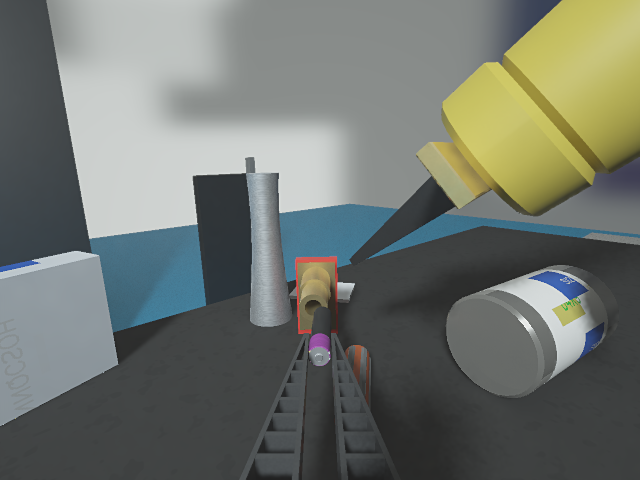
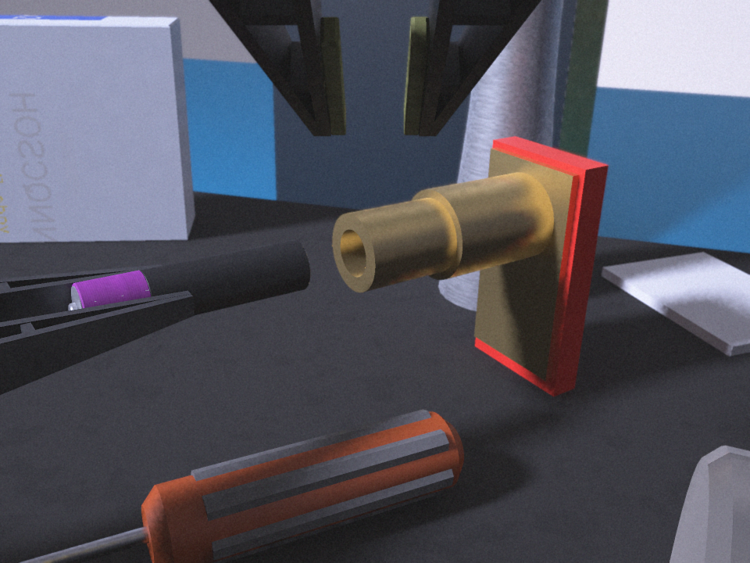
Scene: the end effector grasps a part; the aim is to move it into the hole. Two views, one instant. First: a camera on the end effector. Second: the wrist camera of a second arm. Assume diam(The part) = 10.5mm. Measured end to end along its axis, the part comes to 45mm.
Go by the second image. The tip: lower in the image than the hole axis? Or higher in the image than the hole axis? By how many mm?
Higher, 0.2 mm

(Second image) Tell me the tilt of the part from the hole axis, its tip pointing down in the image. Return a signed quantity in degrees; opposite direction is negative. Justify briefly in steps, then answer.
Tip at (299, 264)
30 mm back along its center line: (156, 295)
If it were straight, that would be at (157, 296)
The difference has a component of 1.4 px up in the image
At about 5.39 px/mm, that's 1.4 / 5.39 = 0.3 mm
Its tail end leans asin(0.3 / 30) = 1° that way, so its tip points down in the image
Final answer: 1

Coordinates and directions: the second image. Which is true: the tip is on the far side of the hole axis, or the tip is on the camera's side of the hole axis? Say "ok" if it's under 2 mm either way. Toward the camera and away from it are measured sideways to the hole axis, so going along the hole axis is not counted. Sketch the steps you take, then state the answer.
The second image: tip at (299, 264), hole at (352, 253)
The first image: tip at (322, 314), hole at (313, 307)
Let g be the gap along the axis, d the offset away from the second image's camera, and s the offset downward in the second image
s ≈ -0.2 mm
In the second image it looks 11.2 mm out along the axis: 0.87 g + 0.5 d = 11.2
In the first image it looks 5.8 mm across the axis (right is positive): -0.84 d + 0.54 s = 5.8
Solving: g = 16.9 mm, d = -7.0 mm
Final answer: Camera's side

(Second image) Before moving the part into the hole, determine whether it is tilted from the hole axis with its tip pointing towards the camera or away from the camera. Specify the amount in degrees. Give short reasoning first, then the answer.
Tip at (299, 264)
30 mm back along its center line: (156, 295)
If it were straight, that would be at (157, 296)
The difference has a component of 0.9 px away from the camera
At about 1.46 px/mm, that's 0.9 / 1.46 = 0.6 mm
Its tail end leans asin(0.6 / 30) = 1° that way, so its tip points towards the camera
Final answer: Towards, 1 degree

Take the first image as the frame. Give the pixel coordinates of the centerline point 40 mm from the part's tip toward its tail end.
(319, 351)

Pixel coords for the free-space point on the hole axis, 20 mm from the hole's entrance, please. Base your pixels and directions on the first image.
(311, 322)

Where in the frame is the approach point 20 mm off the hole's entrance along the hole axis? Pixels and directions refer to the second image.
(272, 271)

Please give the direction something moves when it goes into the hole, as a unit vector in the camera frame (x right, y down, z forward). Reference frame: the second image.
[0.83, -0.21, 0.51]

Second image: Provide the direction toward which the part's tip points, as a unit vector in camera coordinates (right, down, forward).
[0.85, -0.20, 0.49]

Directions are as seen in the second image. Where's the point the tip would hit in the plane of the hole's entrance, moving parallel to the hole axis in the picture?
(368, 249)

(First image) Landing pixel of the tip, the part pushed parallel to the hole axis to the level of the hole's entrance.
(323, 302)

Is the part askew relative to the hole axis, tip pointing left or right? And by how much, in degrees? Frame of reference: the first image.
Right, 1 degree
